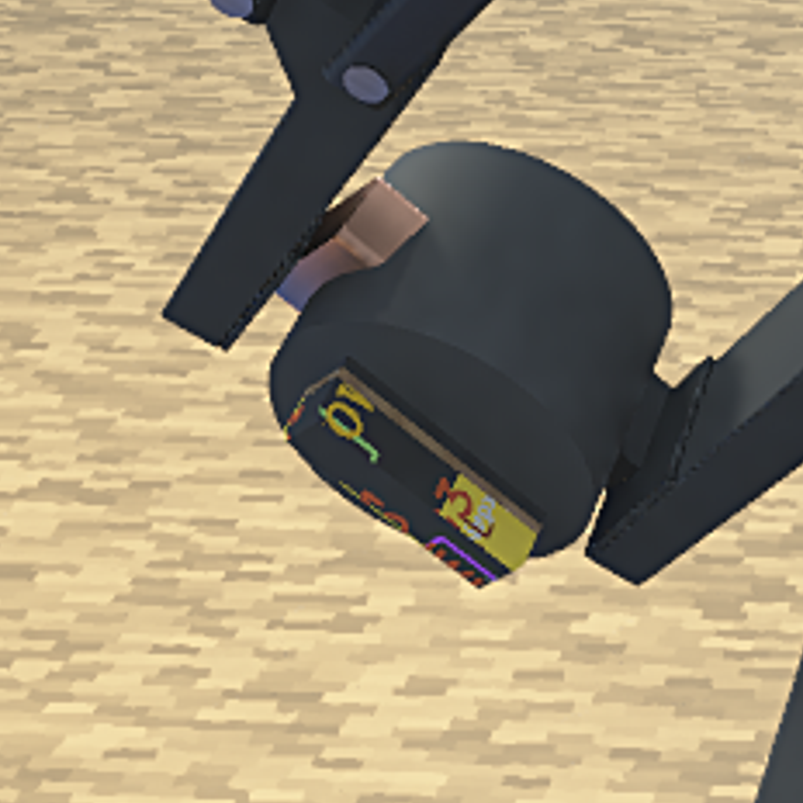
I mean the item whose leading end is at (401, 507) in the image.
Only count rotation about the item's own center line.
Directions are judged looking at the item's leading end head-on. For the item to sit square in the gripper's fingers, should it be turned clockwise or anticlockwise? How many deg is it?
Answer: 11° anticlockwise
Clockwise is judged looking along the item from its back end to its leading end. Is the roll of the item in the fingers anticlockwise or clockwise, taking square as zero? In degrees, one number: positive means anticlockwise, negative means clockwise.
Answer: 11
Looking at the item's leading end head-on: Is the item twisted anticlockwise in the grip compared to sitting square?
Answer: no
